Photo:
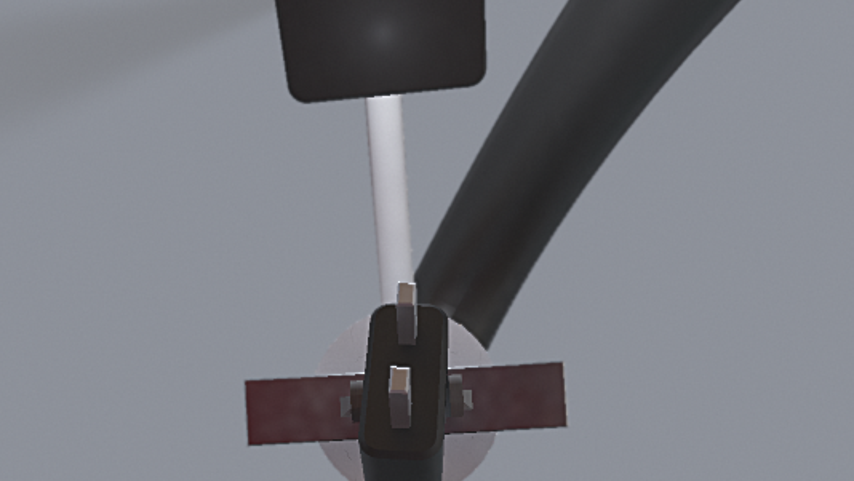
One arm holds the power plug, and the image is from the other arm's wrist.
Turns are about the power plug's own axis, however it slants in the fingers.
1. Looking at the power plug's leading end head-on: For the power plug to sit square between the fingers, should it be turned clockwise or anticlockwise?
anticlockwise
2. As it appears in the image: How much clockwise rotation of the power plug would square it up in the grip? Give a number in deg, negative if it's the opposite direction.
-7
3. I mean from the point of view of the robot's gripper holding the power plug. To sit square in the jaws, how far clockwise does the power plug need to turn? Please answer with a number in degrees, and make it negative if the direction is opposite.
7
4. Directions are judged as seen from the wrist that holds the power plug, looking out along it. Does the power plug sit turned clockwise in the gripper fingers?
no
